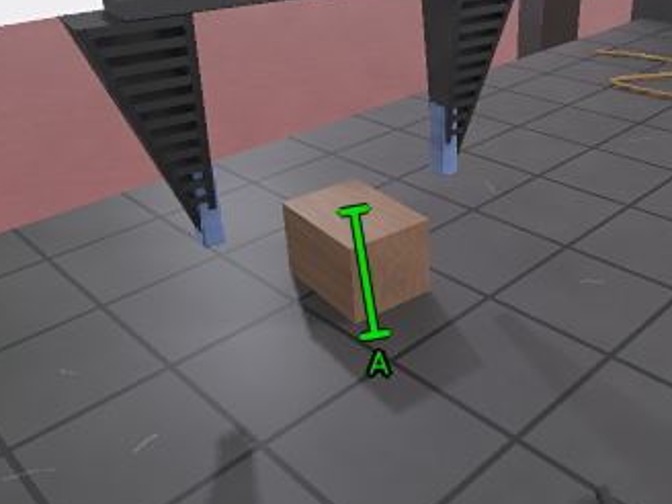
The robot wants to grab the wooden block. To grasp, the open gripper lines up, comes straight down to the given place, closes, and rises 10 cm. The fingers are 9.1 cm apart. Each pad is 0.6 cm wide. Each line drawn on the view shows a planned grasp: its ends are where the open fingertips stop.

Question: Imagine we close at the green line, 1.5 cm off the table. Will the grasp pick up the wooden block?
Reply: Yes
